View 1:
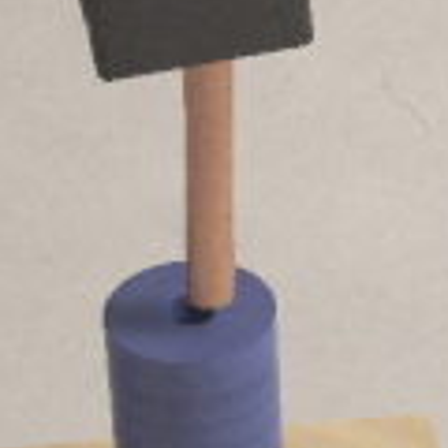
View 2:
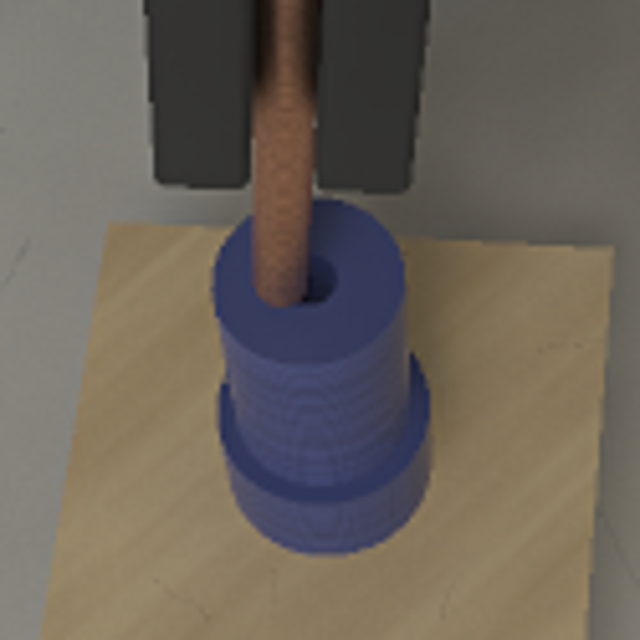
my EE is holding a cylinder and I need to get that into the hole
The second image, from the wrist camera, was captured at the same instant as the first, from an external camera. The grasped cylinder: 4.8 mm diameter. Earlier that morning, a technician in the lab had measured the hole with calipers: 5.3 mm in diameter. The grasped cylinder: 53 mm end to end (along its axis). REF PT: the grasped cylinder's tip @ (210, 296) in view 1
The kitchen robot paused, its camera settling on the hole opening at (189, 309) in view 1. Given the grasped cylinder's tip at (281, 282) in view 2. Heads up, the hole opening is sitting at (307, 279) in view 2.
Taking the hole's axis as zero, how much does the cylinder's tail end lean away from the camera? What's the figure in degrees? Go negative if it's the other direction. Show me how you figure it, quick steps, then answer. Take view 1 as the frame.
Tip at (210, 296)
20 mm back along its center line: (208, 116)
If it were straight, that would be at (199, 125)
The difference has a component of 9.9 px away from the camera
At about 5.48 px/mm, that's 9.9 / 5.48 = 1.8 mm
Its tail end leans asin(1.8 / 20) = 5° that way, so its tip points towards the camera
Final answer: 5
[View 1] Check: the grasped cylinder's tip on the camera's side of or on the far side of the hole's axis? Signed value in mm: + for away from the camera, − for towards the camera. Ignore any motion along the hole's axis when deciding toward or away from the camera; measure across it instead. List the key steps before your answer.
View 1: tip at (210, 296), hole at (189, 309)
View 2: tip at (281, 282), hole at (307, 279)
Let g be the gap along the axis, d the offset away from view 1's camera, and s the offset to the right in view 1
s ≈ 2.2 mm
In view 1 it looks 1.2 mm out along the axis: 0.81 g + 0.58 d = 1.2
In view 2 it looks -2.4 mm across the axis (right is positive): 0.97 d - 0.24 s = -2.4
Solving: g = 2.9 mm, d = -1.9 mm
Final answer: -1.9
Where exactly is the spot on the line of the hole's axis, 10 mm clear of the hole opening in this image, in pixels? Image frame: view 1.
(184, 227)
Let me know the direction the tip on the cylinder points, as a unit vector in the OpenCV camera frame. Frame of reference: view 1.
[0.00, 0.91, 0.41]
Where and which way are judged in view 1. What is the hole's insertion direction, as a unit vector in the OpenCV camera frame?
[0.04, 0.87, 0.49]
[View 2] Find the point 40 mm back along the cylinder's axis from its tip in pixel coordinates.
(287, 24)
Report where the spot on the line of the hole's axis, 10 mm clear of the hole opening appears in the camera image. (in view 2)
(300, 220)
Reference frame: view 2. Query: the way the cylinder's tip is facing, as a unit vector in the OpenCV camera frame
[0.02, 0.31, 0.95]
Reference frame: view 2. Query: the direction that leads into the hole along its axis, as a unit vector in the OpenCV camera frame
[0.10, 0.36, 0.93]
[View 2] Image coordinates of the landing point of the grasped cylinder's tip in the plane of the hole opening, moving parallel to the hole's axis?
(283, 299)
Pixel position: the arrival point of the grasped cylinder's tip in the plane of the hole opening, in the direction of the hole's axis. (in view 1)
(211, 319)
